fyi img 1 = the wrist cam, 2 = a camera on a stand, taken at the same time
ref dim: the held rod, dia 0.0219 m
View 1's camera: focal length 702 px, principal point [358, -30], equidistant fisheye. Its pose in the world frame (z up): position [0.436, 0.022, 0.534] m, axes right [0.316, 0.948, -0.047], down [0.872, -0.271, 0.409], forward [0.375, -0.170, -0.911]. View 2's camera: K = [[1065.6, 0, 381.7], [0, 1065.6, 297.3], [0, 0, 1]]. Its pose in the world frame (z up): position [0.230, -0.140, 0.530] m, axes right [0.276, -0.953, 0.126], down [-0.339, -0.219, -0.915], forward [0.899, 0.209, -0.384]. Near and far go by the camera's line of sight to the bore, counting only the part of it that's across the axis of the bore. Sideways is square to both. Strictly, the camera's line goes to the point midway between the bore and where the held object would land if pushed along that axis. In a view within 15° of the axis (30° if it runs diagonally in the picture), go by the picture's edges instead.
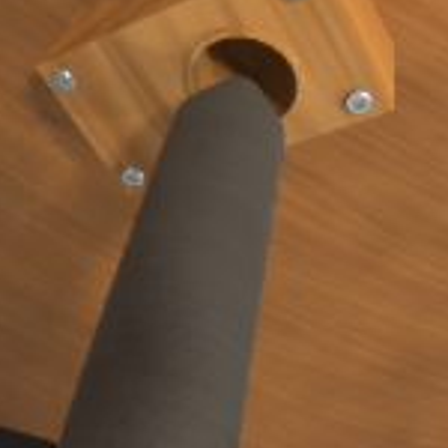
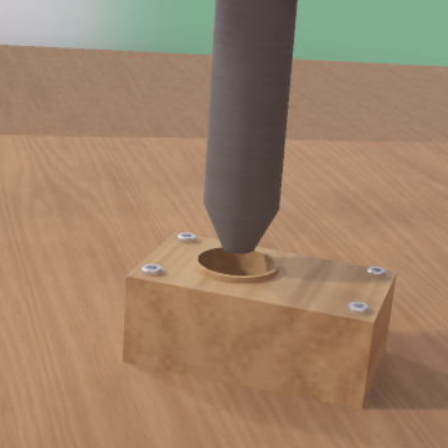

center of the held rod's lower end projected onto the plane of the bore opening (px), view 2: [237, 261]
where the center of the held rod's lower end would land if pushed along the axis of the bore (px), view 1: [243, 84]
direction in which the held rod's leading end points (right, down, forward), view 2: [-0.12, 0.93, 0.35]
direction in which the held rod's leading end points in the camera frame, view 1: [0.02, -0.43, 0.90]
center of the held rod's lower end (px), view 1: [239, 95]
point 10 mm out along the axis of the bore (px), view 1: [234, 111]
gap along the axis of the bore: 4.1 mm
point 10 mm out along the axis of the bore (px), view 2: [238, 229]
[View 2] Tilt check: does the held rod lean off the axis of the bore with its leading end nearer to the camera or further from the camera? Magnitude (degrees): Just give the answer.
nearer, 2°
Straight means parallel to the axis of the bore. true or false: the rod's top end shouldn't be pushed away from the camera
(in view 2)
true
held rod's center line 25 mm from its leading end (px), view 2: [244, 165]
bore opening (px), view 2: [236, 261]
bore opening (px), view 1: [244, 83]
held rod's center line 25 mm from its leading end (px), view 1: [217, 177]
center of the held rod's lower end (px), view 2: [238, 248]
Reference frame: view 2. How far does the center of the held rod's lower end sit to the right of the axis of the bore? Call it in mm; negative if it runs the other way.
+0.3
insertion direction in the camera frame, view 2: [-0.13, 0.91, 0.38]
